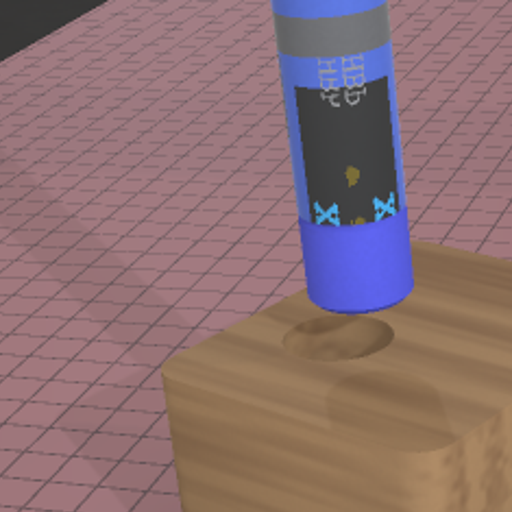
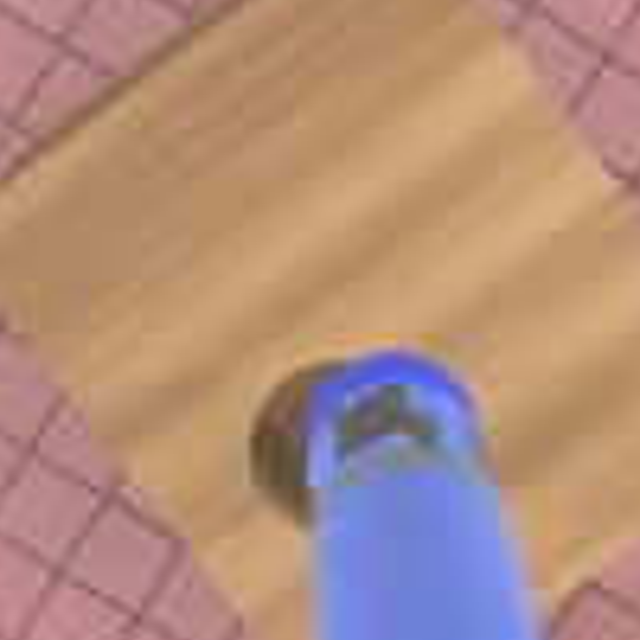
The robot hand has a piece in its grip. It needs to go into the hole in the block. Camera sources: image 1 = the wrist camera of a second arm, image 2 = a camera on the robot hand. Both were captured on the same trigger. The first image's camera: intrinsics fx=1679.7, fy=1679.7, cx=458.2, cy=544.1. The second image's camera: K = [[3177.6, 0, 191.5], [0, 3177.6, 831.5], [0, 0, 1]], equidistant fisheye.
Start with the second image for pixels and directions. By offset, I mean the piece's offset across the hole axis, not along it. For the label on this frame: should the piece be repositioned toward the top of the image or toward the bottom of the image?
Bottom
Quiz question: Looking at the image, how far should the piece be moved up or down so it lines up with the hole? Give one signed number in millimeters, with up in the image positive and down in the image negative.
-3.3 mm
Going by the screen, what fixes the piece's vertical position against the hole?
Bring it lower
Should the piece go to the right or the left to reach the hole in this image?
The left
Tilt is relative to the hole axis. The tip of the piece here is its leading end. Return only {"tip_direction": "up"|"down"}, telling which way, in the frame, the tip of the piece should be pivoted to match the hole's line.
{"tip_direction": "down"}
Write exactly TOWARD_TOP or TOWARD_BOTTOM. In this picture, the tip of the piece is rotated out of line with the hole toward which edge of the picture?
TOWARD_TOP
